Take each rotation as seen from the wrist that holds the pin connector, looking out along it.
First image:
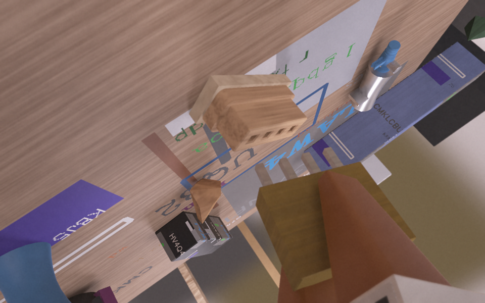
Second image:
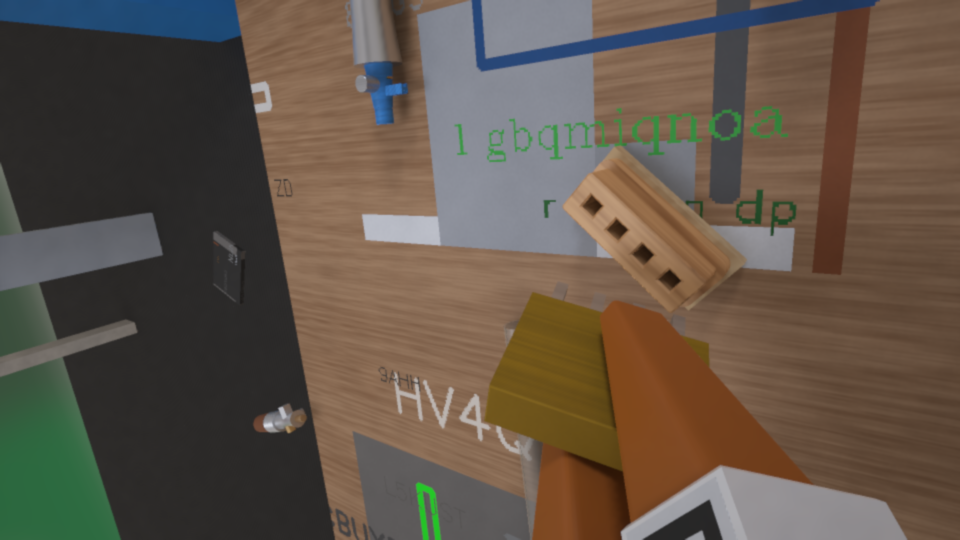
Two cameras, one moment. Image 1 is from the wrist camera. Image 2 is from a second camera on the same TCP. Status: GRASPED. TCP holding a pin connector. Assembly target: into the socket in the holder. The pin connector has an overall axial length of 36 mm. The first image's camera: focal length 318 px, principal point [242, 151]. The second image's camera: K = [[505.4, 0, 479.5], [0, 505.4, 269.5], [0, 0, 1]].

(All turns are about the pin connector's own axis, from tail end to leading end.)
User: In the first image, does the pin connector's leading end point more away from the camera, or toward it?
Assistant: away
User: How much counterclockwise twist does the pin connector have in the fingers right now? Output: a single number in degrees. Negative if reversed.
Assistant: 18
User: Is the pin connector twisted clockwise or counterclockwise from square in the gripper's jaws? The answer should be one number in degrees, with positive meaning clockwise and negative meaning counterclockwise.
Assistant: -18
